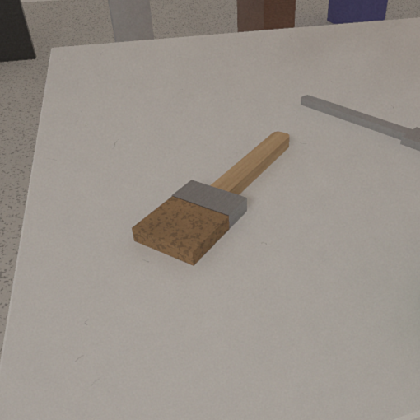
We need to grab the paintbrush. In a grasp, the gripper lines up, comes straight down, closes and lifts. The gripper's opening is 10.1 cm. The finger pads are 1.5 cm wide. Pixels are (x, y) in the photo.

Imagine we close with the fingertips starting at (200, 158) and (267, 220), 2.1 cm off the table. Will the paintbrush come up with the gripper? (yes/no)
no
